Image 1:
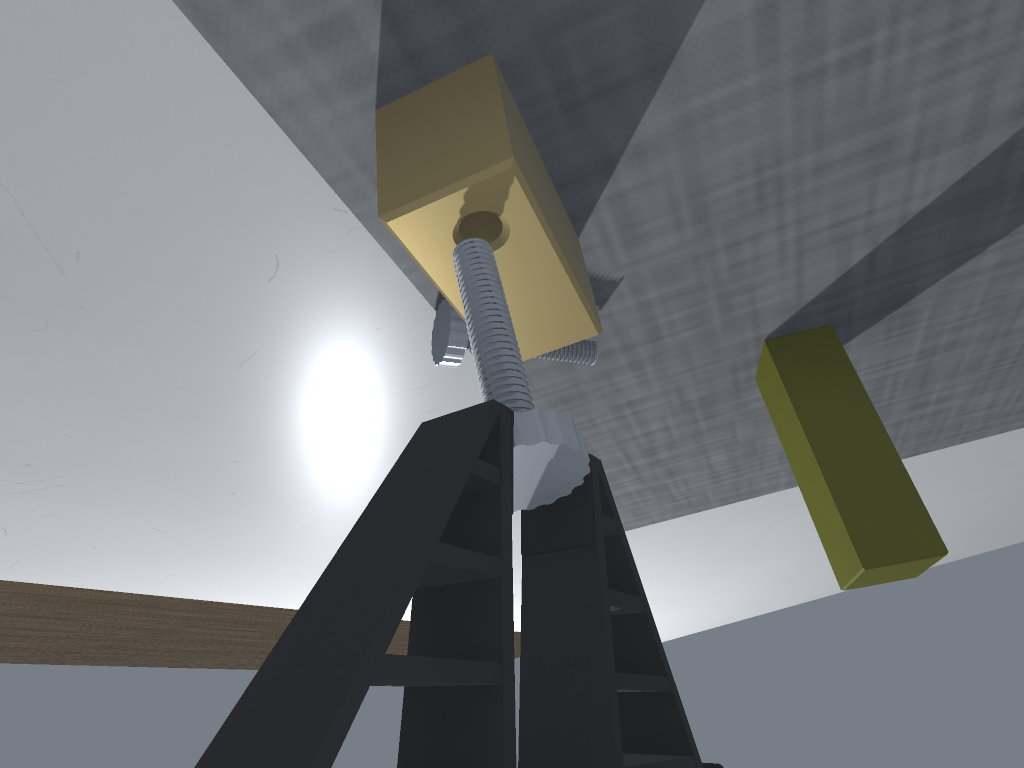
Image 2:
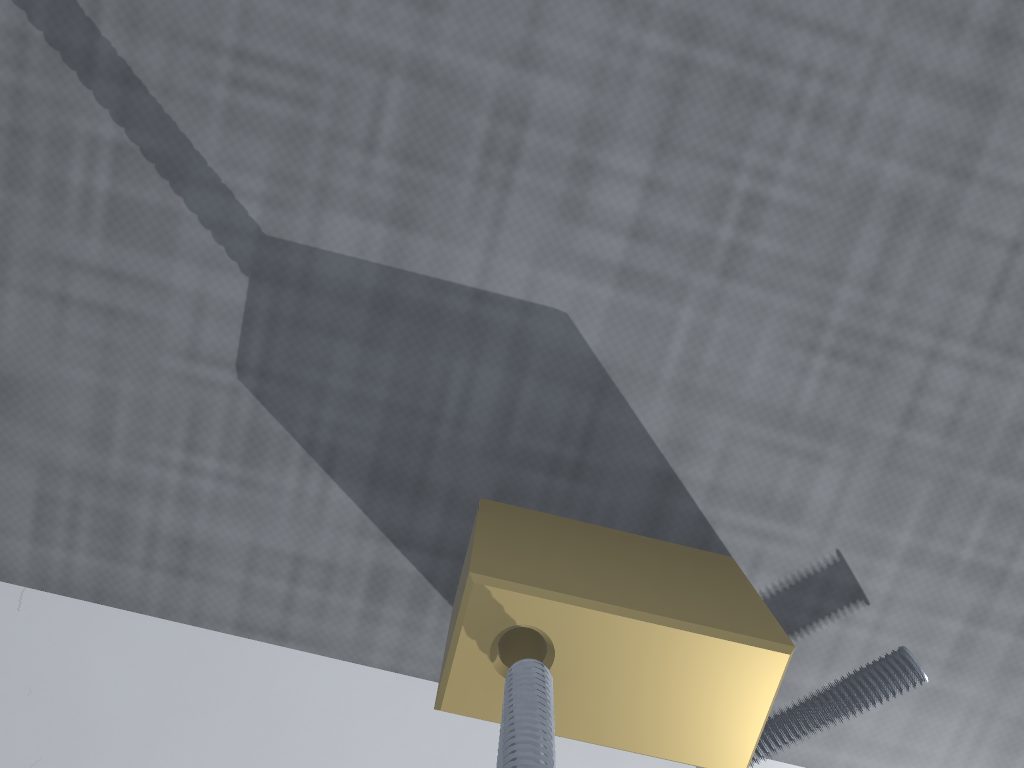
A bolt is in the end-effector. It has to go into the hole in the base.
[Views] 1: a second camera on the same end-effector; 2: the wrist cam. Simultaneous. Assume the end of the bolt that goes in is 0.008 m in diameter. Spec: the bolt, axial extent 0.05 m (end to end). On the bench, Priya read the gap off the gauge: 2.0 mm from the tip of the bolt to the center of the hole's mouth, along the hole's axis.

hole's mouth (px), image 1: x=481, y=233
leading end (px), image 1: x=472, y=253
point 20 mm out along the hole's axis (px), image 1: x=493, y=315
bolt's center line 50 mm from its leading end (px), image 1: x=525, y=479
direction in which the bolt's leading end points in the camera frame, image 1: [-0.19, -0.78, 0.60]
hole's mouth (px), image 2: x=522, y=653
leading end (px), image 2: x=529, y=679
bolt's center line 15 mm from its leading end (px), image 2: x=527, y=740
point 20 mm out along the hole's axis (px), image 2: x=523, y=745
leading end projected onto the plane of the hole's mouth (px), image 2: x=528, y=671
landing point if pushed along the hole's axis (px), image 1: x=471, y=245
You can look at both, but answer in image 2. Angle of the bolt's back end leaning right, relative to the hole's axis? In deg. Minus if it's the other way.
-2
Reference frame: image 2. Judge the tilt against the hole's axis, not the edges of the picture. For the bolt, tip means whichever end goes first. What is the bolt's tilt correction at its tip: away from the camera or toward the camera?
The tip needs 6° toward the camera.
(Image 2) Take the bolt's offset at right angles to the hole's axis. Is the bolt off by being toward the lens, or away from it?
Away from the lens, 3 mm.
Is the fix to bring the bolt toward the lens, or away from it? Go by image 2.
Toward the lens, 3 mm.
